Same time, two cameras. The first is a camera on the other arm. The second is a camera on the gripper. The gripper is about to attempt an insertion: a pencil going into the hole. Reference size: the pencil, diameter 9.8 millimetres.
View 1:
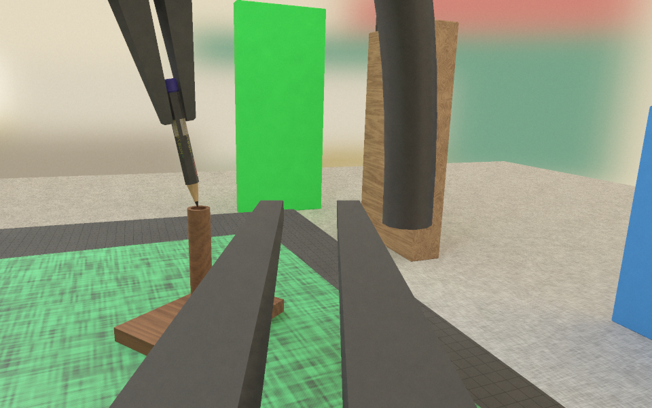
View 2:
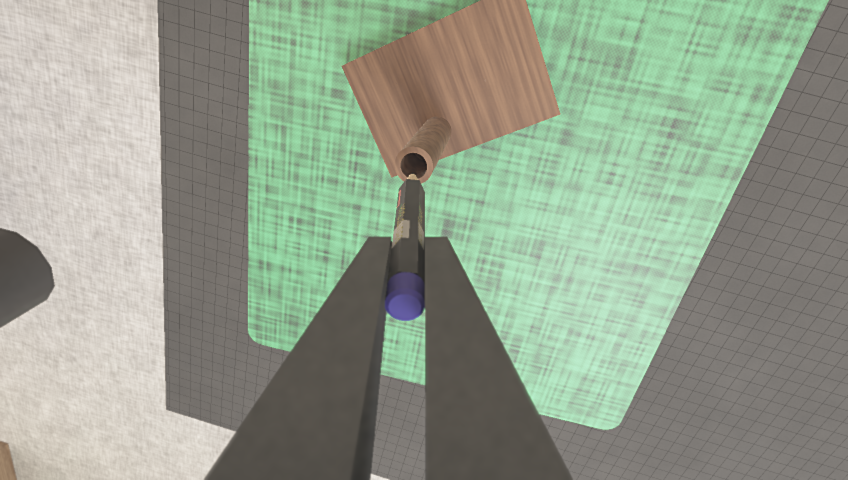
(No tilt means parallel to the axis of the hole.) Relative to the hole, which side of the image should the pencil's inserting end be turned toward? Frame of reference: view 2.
Right
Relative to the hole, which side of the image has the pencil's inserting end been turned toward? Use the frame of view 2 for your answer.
Left
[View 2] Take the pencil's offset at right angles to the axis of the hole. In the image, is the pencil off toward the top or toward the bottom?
Bottom
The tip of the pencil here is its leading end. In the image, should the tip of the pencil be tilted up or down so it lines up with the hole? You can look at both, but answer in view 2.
down
